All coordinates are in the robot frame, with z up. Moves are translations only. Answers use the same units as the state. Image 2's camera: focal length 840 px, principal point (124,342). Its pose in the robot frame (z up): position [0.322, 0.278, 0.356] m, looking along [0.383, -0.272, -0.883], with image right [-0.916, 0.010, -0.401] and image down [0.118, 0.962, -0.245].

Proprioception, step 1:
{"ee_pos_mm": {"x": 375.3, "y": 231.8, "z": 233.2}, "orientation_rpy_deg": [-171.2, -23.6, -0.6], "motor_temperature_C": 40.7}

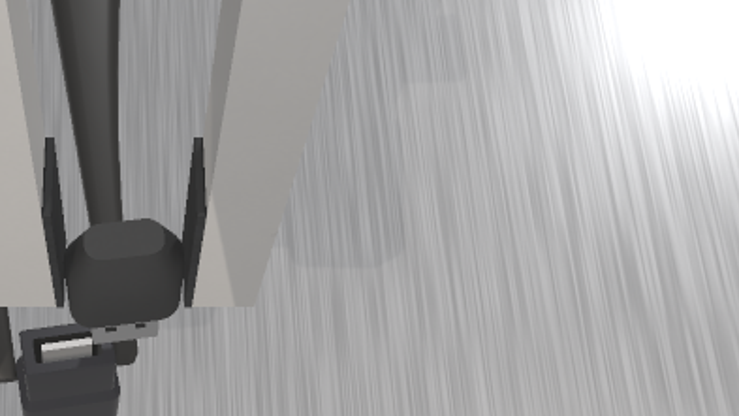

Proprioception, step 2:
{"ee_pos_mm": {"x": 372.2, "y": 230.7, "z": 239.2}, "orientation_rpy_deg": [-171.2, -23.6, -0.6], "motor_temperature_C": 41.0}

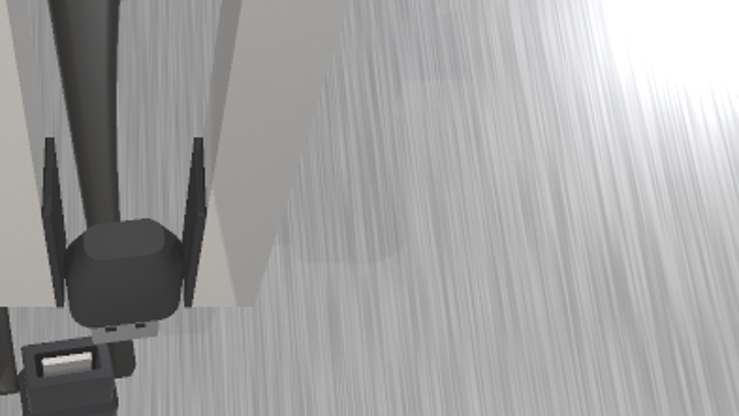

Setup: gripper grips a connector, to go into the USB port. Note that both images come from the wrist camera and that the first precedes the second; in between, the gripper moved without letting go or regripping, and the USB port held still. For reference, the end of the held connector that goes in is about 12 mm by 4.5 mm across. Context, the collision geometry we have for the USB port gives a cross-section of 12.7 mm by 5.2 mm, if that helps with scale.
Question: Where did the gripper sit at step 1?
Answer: {"x": 375.3, "y": 231.8, "z": 233.2}

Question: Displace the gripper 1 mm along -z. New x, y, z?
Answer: {"x": 372.2, "y": 230.7, "z": 238.2}
